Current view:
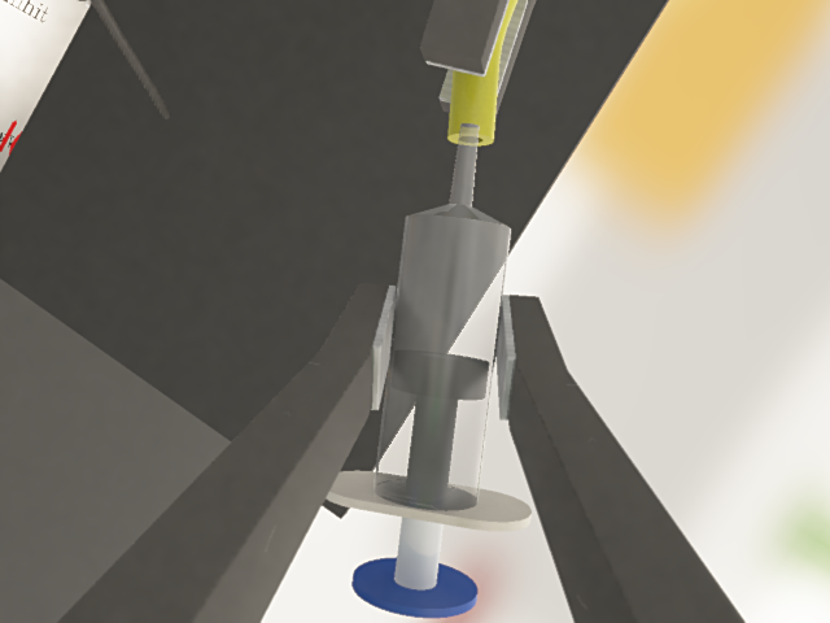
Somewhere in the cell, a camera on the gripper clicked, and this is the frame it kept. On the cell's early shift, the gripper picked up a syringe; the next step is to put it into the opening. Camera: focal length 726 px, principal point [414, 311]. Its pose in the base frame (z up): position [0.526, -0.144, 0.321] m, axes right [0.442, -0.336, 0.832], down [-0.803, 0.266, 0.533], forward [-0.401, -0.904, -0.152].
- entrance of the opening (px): [470, 139]
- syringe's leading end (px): [469, 125]
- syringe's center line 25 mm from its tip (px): [452, 273]
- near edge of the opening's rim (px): [470, 136]
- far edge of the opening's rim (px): [470, 143]
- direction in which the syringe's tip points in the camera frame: [0.12, -0.99, -0.02]
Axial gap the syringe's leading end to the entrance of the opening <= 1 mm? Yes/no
yes
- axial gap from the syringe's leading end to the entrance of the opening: 0.2 mm
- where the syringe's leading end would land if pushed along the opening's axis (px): [470, 124]
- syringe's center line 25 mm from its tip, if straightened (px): [458, 273]
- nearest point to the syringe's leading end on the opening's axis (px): [470, 141]
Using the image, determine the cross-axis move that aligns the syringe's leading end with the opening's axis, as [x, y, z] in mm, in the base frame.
[-3.8, -8.8, -0.6]
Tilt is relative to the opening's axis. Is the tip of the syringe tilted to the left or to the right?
The tip is tilted to the right.
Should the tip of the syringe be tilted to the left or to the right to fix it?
The tip should be tilted to the left.
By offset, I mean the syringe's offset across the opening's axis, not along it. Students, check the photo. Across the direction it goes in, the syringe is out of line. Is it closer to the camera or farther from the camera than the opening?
Closer
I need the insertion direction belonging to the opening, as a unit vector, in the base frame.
[0.82, -0.32, -0.47]
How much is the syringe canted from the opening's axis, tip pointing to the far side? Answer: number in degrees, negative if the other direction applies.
-2.8
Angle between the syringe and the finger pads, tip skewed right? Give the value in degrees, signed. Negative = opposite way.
2.3
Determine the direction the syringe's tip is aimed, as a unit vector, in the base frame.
[0.86, -0.28, -0.43]
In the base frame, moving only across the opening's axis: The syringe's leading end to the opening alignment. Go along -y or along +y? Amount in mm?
8.8 mm -y
